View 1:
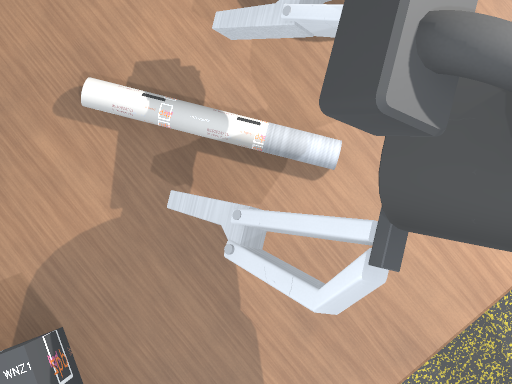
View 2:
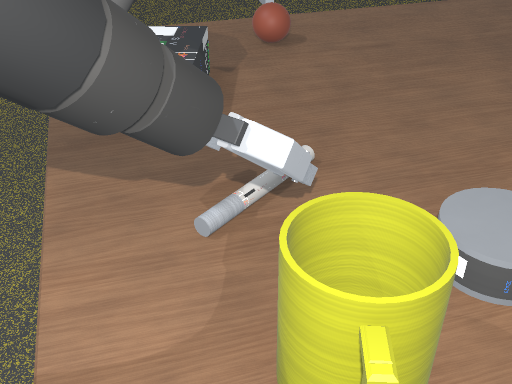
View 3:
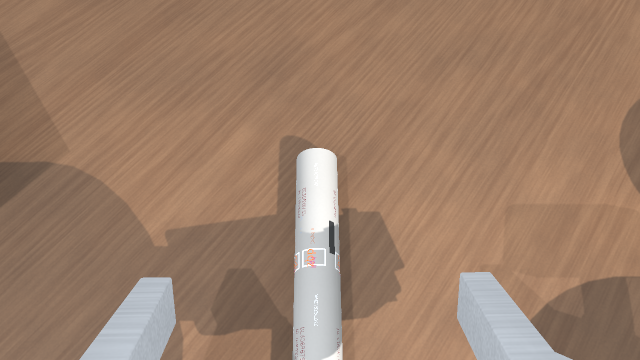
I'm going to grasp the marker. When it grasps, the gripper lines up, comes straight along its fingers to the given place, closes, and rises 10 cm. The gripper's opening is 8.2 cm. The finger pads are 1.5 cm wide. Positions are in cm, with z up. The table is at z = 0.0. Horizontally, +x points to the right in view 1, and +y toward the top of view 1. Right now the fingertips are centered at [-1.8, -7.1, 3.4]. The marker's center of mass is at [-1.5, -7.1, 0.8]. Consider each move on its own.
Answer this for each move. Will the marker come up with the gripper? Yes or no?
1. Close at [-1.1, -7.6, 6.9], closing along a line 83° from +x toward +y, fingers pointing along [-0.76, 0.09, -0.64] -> No
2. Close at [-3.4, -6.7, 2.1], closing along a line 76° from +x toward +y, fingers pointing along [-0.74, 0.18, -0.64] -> No
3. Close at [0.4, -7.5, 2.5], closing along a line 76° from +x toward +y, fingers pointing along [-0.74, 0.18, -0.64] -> No
